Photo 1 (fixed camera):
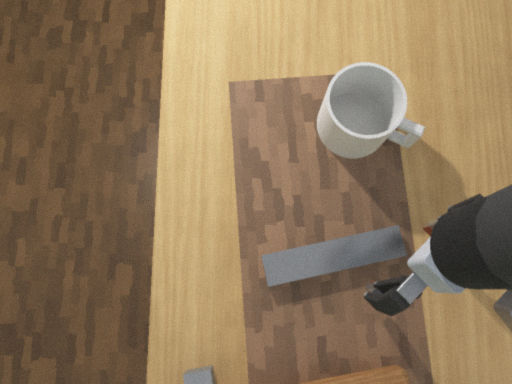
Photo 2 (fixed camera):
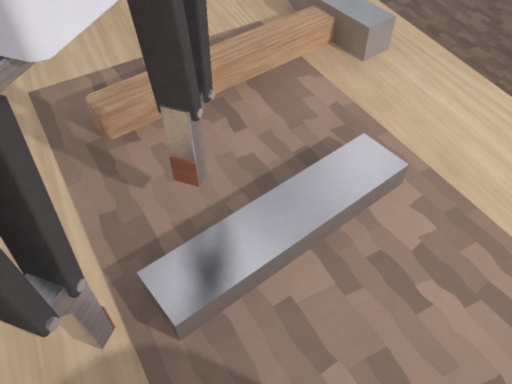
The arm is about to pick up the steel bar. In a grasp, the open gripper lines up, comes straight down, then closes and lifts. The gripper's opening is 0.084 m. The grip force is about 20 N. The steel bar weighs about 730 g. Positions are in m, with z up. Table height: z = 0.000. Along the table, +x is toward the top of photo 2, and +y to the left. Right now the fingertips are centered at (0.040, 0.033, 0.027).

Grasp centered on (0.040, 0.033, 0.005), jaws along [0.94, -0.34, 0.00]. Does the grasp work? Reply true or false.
false
